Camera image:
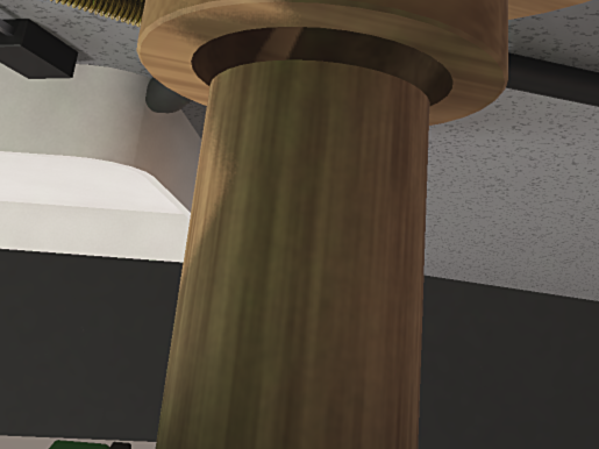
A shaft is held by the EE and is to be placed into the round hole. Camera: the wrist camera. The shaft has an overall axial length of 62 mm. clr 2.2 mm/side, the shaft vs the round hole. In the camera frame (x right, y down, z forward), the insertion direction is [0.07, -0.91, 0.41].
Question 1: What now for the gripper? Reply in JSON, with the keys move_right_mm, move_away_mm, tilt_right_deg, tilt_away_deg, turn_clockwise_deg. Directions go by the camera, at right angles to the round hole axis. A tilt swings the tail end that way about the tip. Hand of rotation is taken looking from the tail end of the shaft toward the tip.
{"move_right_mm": 0.0, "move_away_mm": -1.2, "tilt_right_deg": 0, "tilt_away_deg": 0, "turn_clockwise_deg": 0}

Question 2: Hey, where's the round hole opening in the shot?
(322, 79)

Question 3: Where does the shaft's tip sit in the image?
(319, 100)

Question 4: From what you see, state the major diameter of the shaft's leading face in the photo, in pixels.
220 px

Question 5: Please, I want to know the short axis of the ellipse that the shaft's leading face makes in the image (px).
69 px

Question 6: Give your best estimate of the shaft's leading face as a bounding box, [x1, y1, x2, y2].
[210, 60, 429, 131]

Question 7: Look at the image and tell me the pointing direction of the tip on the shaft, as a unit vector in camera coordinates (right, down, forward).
[0.07, -0.91, 0.41]

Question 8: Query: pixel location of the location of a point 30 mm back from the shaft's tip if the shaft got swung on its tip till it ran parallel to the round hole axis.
(292, 396)

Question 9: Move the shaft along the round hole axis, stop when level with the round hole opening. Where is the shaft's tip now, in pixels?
(321, 82)
